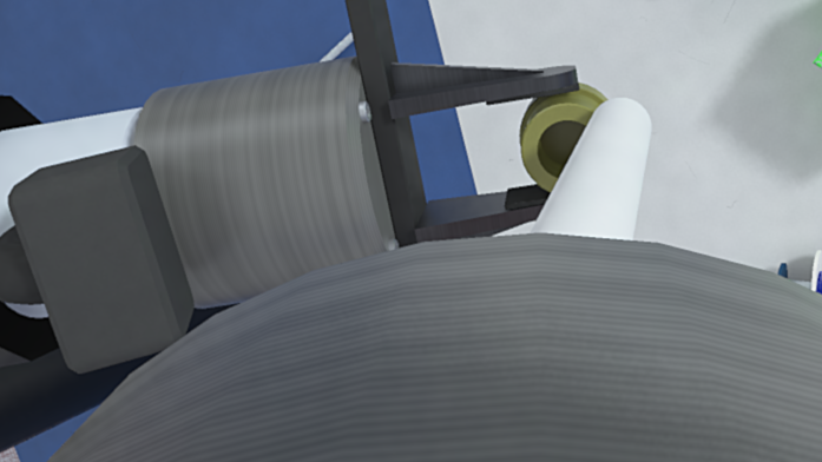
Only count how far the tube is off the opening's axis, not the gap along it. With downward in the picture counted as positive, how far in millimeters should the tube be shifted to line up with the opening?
+6.6 mm
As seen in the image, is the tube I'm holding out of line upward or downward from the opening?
upward
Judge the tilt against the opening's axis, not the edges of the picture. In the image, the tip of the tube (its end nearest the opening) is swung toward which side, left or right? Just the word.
right
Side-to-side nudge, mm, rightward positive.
-12.1 mm
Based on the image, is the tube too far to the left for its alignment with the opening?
No
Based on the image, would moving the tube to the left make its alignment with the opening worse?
No
